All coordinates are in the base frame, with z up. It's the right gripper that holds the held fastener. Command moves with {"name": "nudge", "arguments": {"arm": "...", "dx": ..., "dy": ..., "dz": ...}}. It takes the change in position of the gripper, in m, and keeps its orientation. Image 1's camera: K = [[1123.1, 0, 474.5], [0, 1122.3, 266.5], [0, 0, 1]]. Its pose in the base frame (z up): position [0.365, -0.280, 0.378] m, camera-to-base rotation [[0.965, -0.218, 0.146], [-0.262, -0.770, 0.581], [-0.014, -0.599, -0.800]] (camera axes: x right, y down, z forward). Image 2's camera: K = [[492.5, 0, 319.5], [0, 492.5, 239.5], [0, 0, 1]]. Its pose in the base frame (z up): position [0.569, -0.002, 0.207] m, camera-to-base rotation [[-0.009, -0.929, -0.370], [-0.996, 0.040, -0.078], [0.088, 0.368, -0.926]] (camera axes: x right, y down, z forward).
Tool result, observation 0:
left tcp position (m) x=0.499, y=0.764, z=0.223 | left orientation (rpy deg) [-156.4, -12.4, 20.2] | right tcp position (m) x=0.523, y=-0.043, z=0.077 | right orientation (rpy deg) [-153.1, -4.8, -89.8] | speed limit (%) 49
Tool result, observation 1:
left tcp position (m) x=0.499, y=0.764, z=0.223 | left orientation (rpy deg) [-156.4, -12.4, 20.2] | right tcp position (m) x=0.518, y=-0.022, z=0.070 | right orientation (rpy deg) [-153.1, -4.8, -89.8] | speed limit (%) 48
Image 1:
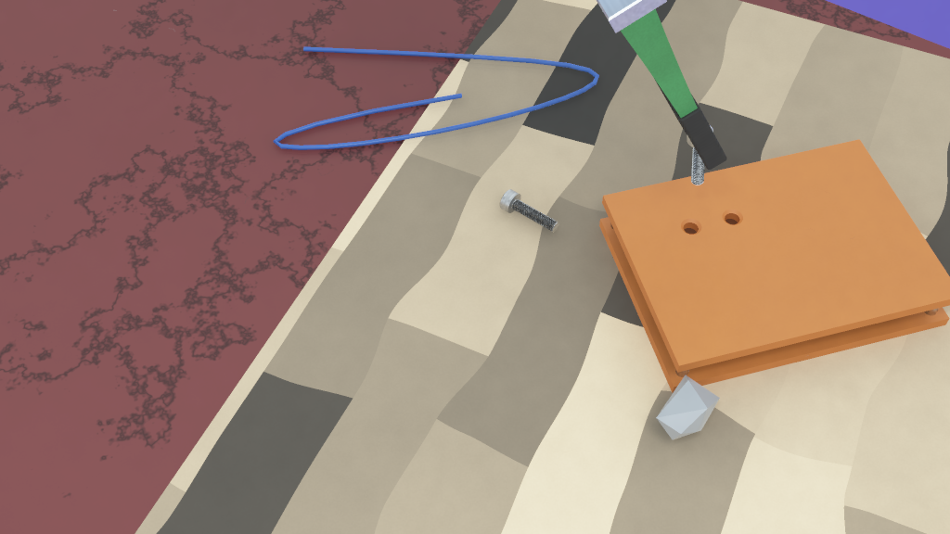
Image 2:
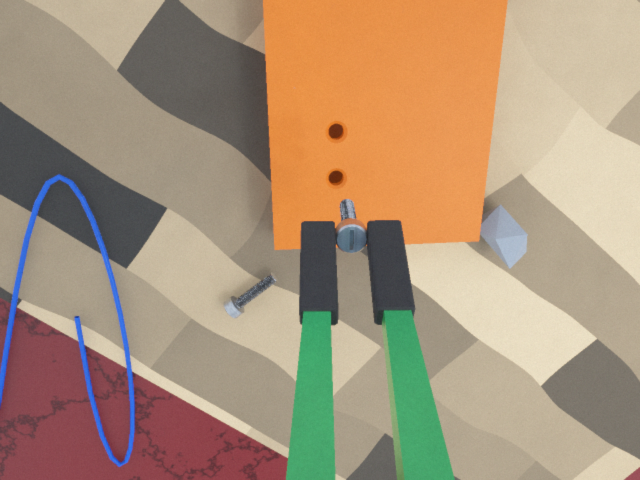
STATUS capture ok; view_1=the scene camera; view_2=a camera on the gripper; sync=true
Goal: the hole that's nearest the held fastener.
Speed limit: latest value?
48%
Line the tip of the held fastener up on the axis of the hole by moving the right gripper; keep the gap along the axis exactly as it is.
{"name": "nudge", "arguments": {"arm": "right", "dx": 0.002, "dy": 0.000, "dz": 0.000}}
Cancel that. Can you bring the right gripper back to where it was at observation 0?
{"name": "nudge", "arguments": {"arm": "right", "dx": 0.005, "dy": -0.021, "dz": 0.007}}
